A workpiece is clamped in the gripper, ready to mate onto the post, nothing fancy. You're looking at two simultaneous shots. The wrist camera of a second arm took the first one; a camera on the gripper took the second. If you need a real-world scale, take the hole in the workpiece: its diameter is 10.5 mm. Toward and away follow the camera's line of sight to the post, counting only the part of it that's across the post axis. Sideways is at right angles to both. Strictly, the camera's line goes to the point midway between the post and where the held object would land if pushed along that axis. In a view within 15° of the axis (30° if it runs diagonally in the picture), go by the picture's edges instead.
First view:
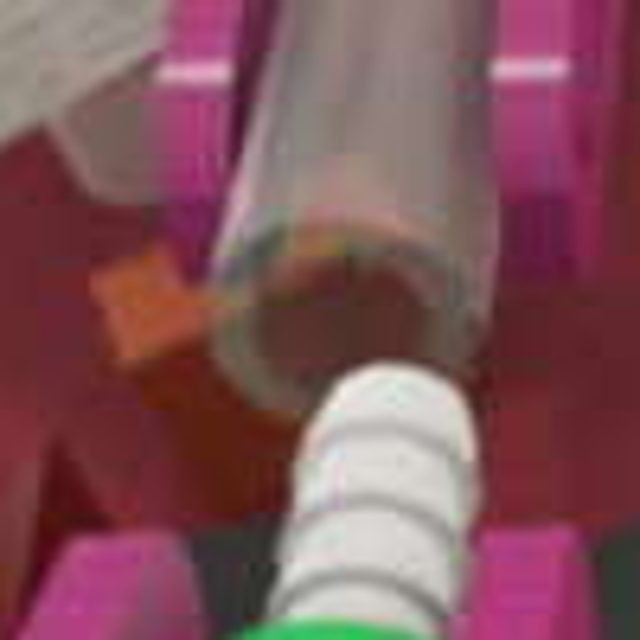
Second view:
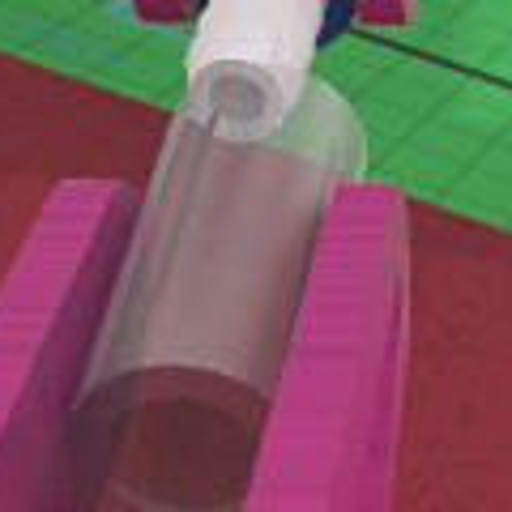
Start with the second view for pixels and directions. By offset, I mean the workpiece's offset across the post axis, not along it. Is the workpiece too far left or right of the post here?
right
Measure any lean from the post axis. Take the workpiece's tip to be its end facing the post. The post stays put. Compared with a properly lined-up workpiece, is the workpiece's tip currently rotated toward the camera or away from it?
The tip is rotated 2° toward the camera.
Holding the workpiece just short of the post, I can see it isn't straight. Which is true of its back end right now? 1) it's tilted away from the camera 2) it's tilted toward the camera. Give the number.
1
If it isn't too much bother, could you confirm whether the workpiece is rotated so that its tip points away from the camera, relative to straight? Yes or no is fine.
No
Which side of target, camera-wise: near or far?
Near.
